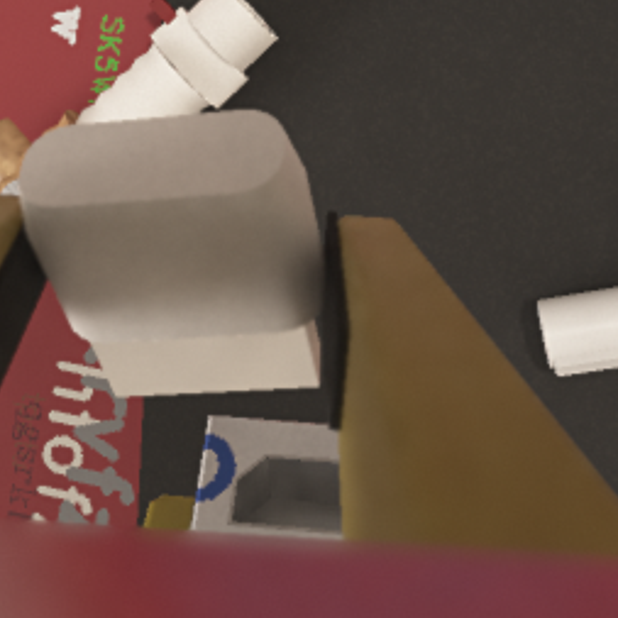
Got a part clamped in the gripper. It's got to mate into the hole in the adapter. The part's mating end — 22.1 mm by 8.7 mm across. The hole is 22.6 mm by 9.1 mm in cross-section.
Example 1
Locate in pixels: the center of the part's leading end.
(219, 358)
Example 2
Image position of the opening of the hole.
(324, 495)
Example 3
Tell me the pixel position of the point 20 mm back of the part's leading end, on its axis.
(180, 243)
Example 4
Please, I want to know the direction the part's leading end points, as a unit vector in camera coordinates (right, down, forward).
[0.17, 0.68, 0.71]
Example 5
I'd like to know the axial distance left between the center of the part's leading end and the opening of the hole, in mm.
30
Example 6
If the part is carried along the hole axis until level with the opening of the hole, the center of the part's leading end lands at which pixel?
(238, 486)
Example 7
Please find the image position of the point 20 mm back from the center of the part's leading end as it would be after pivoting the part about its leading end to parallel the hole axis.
(203, 246)
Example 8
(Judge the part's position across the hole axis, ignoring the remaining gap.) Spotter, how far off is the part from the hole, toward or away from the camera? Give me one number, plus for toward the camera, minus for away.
-2 mm
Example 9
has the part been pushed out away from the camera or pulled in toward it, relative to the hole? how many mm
pushed out away from the camera, 2 mm
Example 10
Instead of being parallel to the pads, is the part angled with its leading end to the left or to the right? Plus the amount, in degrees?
12 deg right
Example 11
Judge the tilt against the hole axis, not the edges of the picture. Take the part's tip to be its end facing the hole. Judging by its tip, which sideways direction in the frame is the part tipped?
Right
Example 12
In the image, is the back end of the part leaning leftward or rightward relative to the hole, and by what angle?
Leftward, 6°
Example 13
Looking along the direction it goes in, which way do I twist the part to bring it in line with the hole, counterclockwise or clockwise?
Twist it 4° clockwise.
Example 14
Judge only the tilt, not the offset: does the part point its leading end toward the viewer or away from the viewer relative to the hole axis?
toward
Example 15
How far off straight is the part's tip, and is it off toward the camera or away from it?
2°, toward the camera
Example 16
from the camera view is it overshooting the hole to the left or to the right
to the left
